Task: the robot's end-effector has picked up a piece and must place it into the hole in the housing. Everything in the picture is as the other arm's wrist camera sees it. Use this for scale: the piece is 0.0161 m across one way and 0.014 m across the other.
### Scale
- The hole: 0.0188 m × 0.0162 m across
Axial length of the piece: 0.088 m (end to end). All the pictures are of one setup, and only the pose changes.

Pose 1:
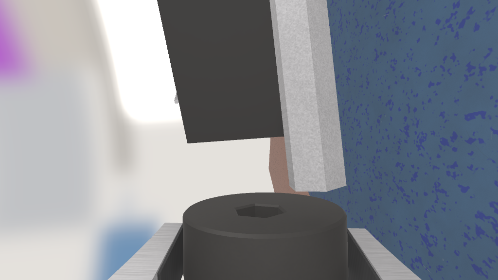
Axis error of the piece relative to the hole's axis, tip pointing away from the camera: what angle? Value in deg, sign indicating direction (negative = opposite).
2
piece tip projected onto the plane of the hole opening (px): [317, 225]
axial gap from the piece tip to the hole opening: 11.3 mm

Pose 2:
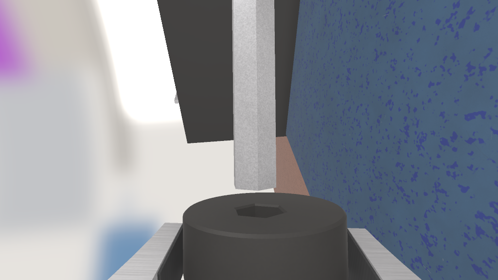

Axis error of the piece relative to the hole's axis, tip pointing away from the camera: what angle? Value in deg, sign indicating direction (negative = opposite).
2
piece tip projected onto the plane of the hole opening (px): [254, 211]
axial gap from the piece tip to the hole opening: 8.9 mm

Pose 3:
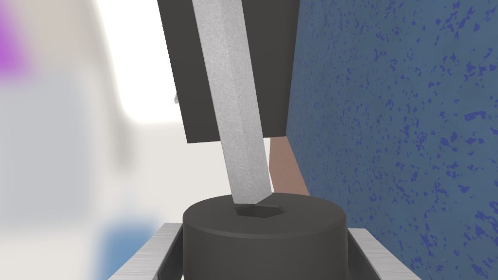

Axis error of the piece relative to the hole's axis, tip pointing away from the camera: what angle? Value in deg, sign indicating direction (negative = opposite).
16
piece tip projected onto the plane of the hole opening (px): [251, 208]
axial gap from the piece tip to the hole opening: 5.3 mm

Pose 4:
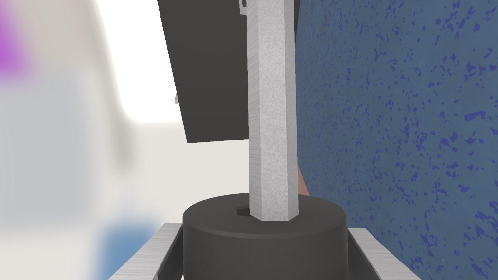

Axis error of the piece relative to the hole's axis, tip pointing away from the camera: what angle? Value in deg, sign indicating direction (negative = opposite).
0
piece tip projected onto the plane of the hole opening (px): [274, 214]
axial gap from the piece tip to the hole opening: 0.2 mm

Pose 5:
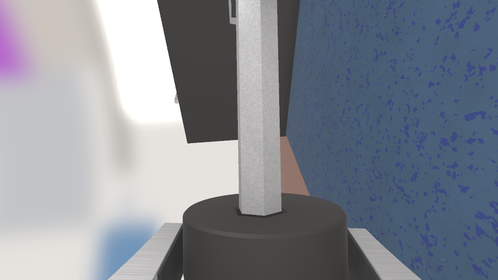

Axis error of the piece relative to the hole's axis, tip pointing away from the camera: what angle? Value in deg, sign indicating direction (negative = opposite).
0
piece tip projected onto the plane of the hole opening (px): [259, 209]
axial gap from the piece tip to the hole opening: 0.1 mm

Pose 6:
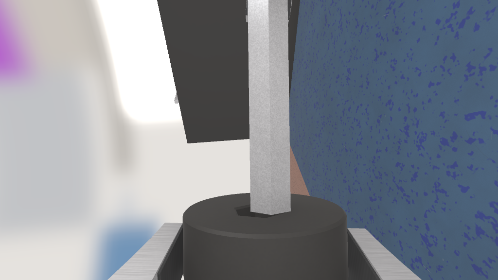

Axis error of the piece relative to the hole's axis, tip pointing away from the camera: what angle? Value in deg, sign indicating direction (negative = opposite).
1
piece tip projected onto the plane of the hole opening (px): [269, 209]
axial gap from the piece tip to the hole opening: 0.3 mm

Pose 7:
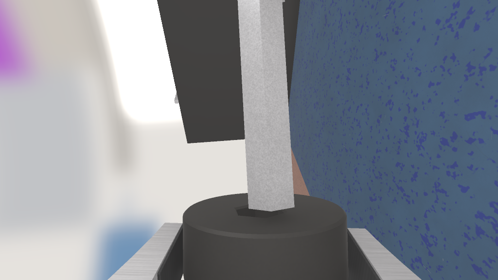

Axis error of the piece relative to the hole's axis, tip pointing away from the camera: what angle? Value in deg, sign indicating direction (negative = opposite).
0
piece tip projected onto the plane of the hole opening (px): [271, 217]
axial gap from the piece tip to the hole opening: 4.0 mm

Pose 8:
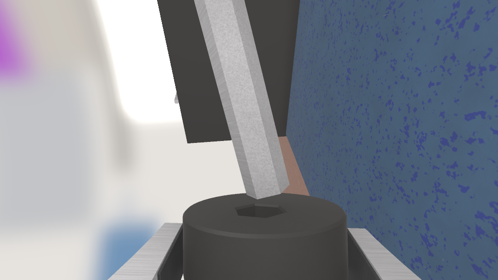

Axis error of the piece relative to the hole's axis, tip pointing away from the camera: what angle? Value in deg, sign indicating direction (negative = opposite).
9
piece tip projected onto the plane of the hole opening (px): [268, 209]
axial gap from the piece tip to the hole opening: 7.1 mm
